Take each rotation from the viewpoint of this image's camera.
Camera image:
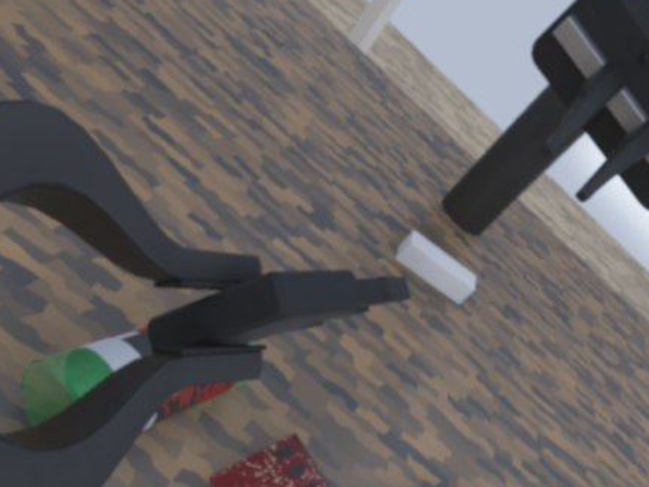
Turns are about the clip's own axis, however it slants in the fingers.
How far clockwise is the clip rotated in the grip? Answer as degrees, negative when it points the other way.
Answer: -13
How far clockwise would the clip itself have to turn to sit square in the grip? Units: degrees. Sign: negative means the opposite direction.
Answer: 13
